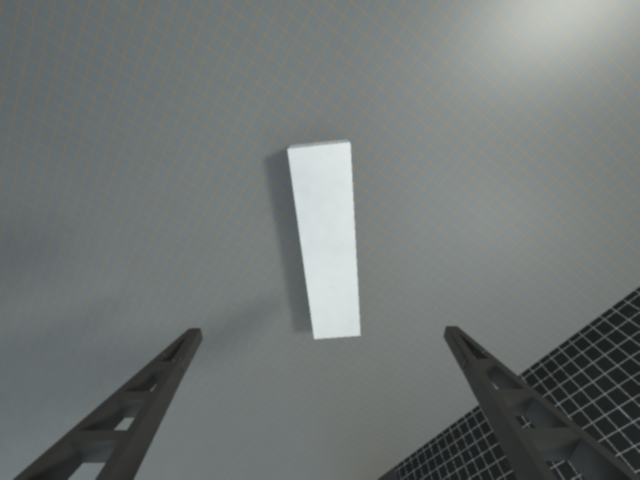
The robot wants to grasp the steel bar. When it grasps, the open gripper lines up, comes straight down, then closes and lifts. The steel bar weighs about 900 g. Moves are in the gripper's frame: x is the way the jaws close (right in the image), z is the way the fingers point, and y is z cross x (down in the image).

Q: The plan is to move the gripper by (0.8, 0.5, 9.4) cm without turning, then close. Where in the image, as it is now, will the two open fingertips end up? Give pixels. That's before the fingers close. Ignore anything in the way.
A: (261, 249) and (403, 247)

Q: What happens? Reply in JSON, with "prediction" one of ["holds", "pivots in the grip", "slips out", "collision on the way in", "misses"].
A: {"prediction": "holds"}
